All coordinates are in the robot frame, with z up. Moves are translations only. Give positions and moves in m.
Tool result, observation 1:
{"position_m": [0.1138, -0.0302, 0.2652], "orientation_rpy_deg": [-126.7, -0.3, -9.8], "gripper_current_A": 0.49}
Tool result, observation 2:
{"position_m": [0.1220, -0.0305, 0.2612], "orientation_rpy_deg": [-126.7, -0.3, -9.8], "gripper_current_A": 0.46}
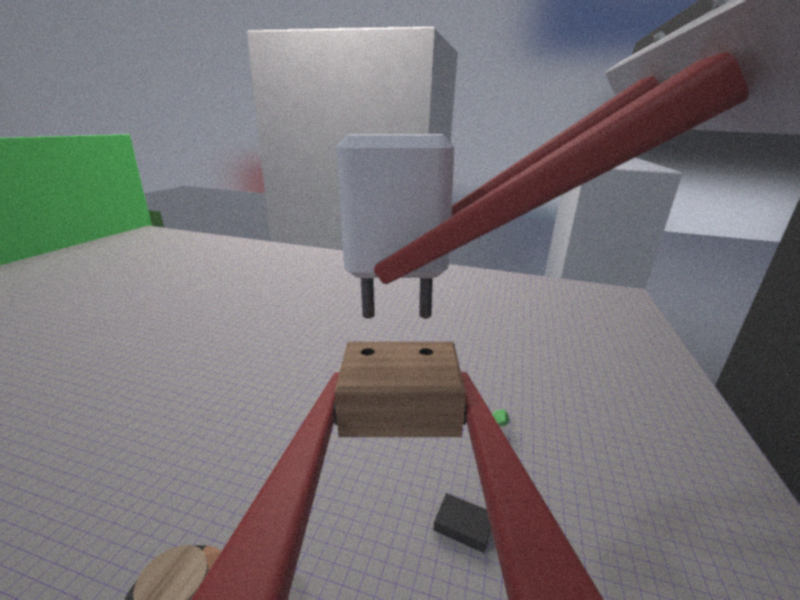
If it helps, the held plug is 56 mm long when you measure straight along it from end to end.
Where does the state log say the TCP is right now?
[0.1220, -0.0305, 0.2612]
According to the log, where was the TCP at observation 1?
[0.1138, -0.0302, 0.2652]
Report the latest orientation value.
[-126.7, -0.3, -9.8]
